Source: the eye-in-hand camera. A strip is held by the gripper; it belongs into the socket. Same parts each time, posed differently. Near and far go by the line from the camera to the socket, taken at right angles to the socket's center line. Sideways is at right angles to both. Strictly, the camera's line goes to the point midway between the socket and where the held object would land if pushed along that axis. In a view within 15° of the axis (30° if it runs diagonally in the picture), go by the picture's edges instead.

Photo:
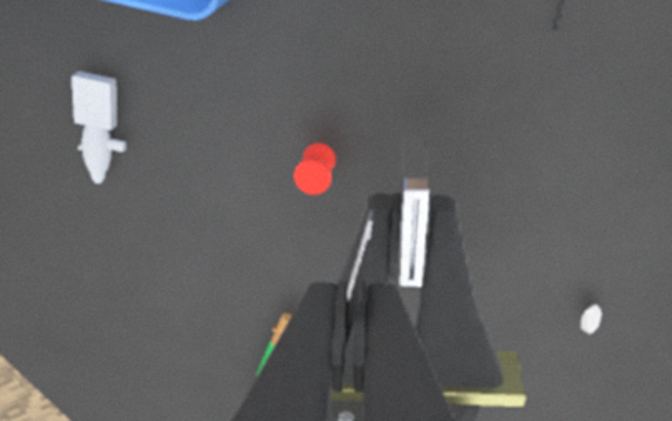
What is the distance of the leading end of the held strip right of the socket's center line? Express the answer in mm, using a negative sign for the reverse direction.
-13.1
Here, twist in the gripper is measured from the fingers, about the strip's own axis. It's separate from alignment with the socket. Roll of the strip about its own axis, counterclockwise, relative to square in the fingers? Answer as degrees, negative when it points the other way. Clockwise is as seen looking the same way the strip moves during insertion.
-13
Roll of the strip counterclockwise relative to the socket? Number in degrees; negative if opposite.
-13
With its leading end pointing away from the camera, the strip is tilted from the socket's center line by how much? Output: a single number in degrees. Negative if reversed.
-1
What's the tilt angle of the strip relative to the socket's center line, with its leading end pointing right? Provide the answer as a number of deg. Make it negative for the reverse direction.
+4
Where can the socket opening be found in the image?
x=413, y=242

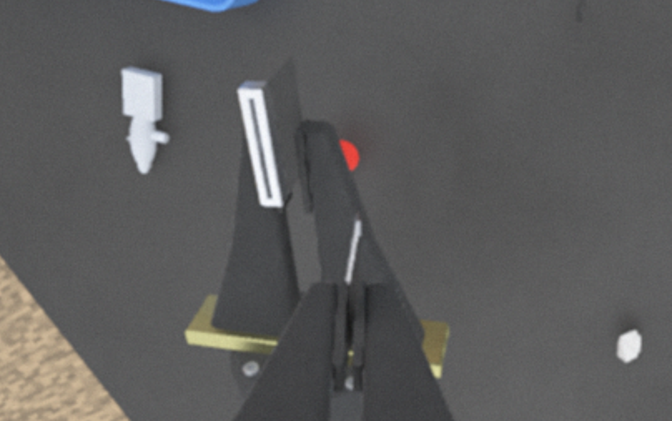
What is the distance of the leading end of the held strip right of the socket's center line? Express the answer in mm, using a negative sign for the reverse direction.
+30.8
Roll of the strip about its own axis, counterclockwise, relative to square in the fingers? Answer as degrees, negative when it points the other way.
-9
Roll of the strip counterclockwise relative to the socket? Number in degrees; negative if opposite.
-13
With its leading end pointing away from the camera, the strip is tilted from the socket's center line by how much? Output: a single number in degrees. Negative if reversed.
+9
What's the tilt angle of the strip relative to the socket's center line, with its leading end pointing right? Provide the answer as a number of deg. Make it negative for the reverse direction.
-12
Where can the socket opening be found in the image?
x=260, y=152
